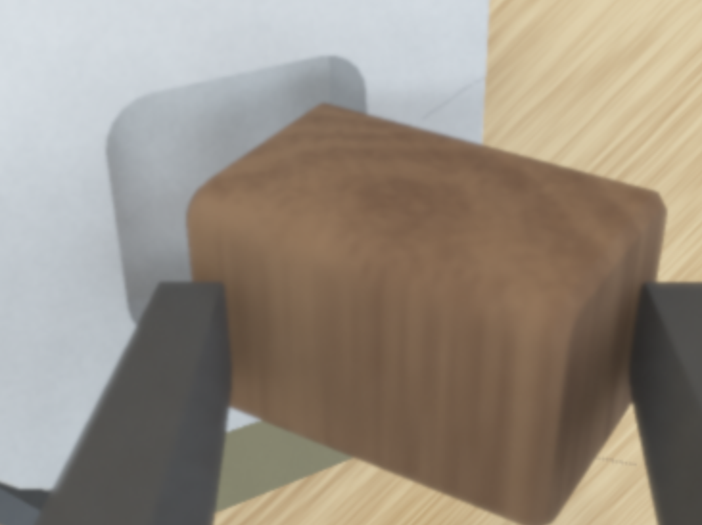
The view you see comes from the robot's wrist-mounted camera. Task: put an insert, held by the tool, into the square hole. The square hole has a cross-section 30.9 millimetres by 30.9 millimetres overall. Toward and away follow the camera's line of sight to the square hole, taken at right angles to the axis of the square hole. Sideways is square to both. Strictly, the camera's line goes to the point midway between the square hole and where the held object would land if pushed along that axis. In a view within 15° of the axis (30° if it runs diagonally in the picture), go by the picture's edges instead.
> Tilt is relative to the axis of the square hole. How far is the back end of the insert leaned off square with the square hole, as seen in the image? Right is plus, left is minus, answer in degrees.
25°
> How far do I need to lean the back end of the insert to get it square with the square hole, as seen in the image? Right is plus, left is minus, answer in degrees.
-25°
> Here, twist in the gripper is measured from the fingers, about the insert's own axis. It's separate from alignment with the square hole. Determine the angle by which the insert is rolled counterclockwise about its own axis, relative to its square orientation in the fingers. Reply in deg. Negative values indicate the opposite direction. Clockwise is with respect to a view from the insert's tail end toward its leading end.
-1
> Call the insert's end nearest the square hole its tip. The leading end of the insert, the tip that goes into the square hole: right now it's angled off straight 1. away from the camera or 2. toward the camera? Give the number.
2
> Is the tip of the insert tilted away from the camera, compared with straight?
No
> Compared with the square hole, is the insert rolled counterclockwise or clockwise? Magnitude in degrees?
0°
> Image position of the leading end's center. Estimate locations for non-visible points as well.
(263, 248)
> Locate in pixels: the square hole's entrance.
(248, 200)
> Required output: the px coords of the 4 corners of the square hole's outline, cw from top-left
(98, 104), (366, 45), (368, 277), (133, 349)
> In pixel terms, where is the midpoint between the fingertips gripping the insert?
(431, 328)
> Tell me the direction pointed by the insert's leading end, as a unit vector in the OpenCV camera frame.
[-0.86, -0.29, 0.41]
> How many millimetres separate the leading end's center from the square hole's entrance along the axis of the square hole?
7 mm
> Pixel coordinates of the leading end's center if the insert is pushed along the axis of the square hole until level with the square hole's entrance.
(237, 219)
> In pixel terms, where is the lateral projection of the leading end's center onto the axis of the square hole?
(274, 228)
